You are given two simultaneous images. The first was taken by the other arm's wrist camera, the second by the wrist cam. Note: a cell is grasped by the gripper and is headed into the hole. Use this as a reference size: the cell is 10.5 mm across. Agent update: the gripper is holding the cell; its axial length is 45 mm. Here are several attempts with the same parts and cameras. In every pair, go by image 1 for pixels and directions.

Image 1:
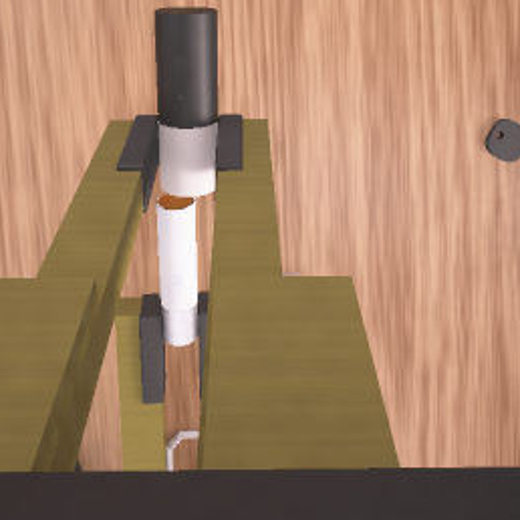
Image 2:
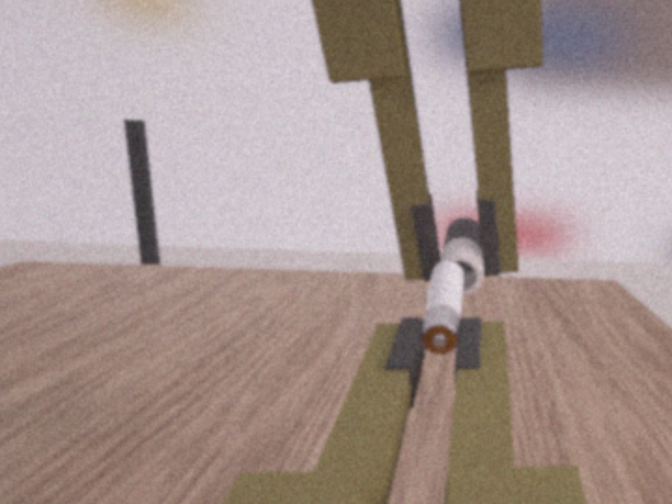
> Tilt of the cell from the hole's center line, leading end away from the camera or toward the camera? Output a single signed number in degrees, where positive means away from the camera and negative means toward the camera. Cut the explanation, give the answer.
-3.0
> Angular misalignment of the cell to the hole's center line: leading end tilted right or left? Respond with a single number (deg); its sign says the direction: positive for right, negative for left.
-0.2
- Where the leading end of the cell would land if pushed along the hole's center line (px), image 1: (175, 188)

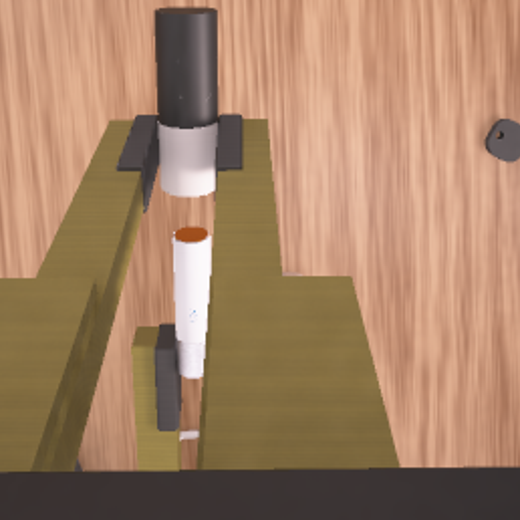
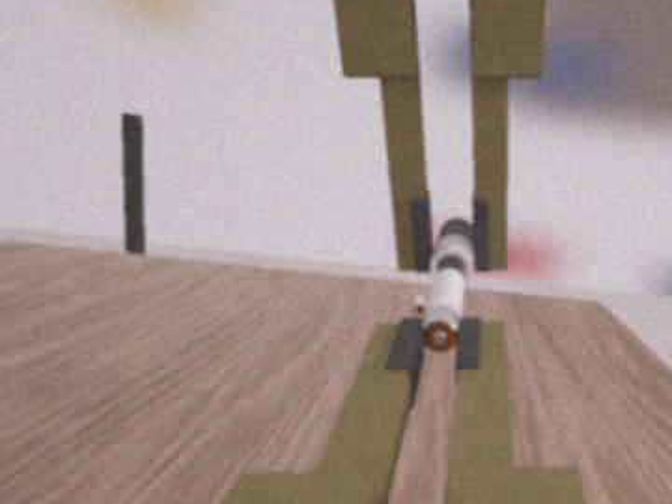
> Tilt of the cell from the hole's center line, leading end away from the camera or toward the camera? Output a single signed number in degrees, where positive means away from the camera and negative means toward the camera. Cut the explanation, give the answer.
0.0
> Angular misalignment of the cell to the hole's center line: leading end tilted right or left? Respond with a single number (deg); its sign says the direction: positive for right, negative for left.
0.0
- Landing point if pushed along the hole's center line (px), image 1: (190, 185)

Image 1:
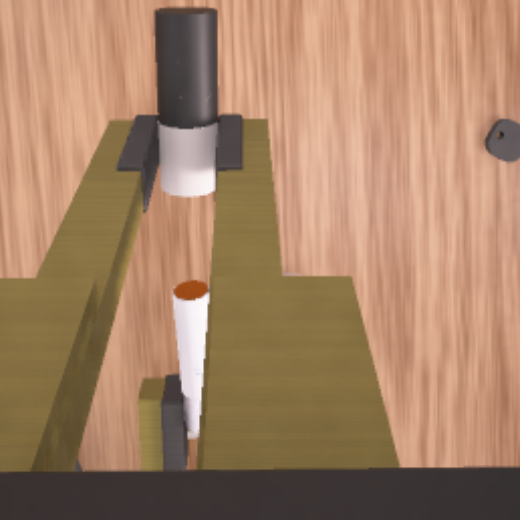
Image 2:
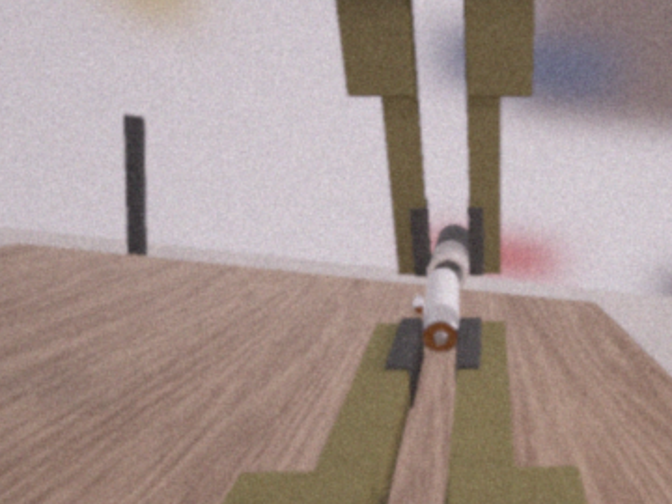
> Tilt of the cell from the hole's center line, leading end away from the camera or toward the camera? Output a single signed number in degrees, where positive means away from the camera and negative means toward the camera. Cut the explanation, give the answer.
0.0
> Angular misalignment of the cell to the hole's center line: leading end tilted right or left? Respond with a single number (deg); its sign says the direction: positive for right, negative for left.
-3.2
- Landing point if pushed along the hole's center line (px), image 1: (188, 195)

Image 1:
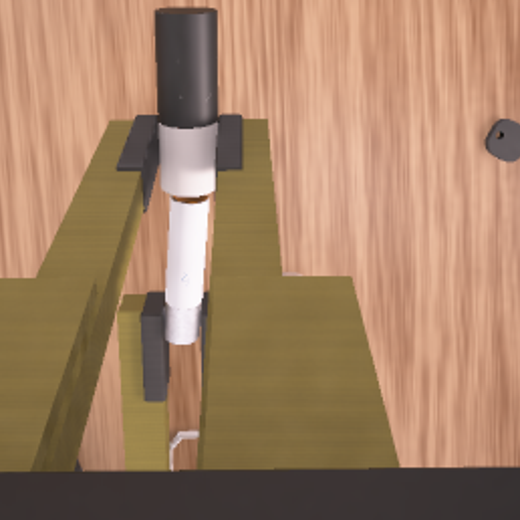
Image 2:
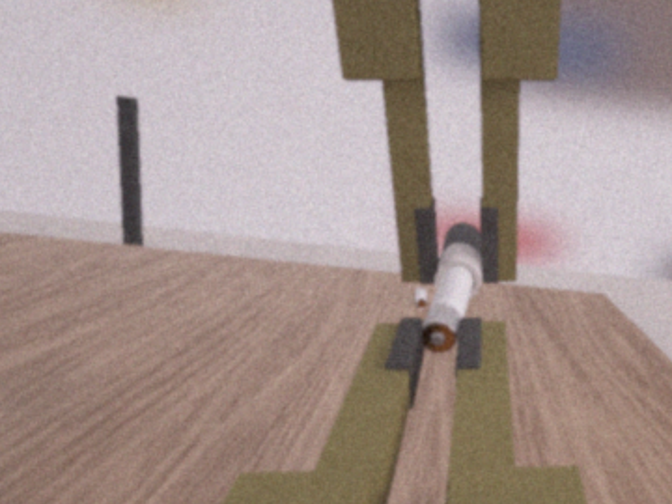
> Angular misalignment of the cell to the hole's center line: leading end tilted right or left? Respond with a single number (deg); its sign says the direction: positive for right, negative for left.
4.6
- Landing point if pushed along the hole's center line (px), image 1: (189, 187)

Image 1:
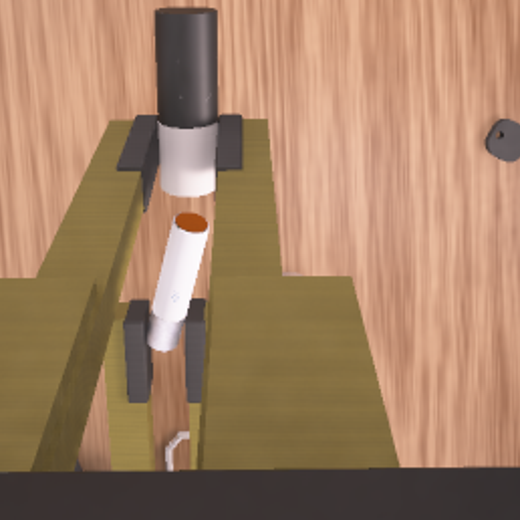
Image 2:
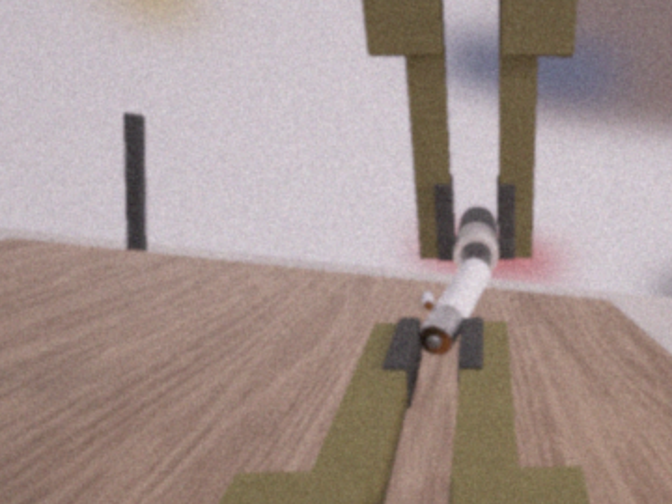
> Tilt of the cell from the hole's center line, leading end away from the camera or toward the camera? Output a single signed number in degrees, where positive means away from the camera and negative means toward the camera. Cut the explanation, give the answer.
-8.8
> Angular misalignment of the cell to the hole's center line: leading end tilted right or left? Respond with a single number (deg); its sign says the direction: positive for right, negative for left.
13.2
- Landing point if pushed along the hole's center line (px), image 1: (190, 183)

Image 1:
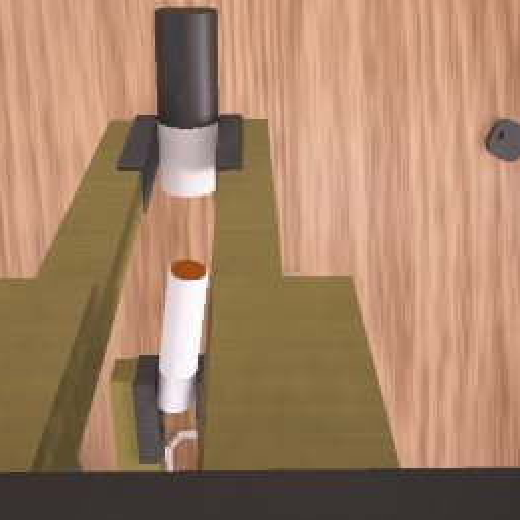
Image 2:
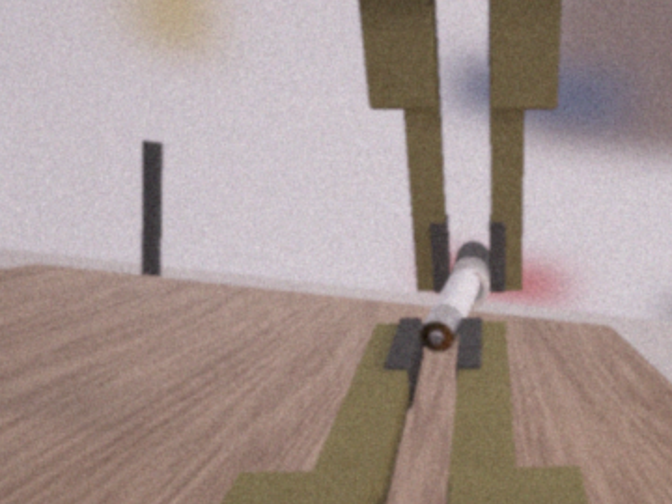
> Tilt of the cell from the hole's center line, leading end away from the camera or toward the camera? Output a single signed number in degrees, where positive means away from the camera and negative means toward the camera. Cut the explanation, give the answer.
-2.9
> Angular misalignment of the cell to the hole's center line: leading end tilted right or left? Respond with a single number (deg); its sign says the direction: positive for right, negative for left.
6.8
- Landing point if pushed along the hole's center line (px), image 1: (186, 199)
